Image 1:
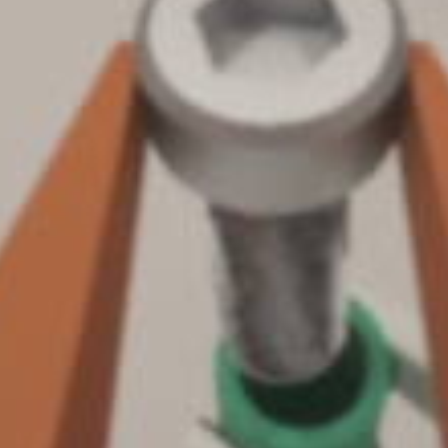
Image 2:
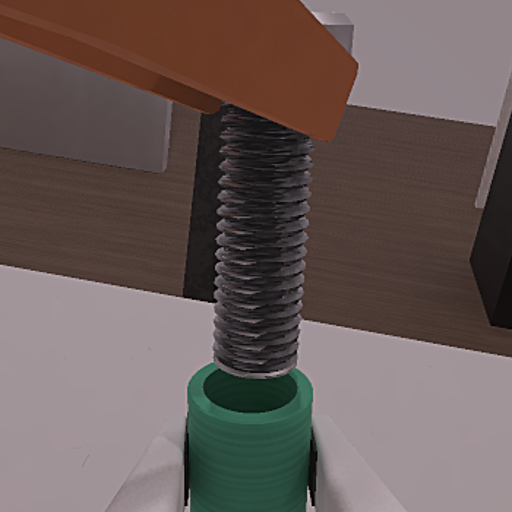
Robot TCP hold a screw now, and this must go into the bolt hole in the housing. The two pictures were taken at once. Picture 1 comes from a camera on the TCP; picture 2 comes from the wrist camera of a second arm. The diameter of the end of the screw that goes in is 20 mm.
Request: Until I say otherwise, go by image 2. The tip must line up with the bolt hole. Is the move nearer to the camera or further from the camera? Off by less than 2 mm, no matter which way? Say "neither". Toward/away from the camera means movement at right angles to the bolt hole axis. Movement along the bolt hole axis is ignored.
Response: Nearer

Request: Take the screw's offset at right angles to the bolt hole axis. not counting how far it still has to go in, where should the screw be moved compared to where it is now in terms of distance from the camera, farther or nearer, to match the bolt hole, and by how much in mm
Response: nearer, 5 mm

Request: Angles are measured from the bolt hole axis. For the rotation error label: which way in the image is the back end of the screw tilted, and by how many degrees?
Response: Right, 2°

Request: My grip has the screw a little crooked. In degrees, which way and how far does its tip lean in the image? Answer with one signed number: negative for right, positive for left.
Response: 2°

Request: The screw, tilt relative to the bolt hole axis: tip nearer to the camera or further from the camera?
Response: Nearer

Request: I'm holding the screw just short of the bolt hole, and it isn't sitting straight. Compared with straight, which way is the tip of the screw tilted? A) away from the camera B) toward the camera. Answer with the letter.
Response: B
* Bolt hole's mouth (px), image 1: [302, 363]
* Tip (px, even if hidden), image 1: [282, 327]
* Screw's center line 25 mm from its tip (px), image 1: [279, 249]
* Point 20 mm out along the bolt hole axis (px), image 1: [306, 314]
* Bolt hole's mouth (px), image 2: [250, 386]
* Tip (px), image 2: [254, 361]
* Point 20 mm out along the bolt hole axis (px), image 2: [251, 306]
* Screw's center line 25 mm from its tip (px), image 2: [260, 258]
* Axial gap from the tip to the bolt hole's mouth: 3 mm
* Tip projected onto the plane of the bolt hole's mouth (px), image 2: [254, 373]
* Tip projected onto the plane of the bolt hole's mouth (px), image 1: [282, 335]

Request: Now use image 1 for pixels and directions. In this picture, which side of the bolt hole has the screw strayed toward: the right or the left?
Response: It has strayed toward the left.
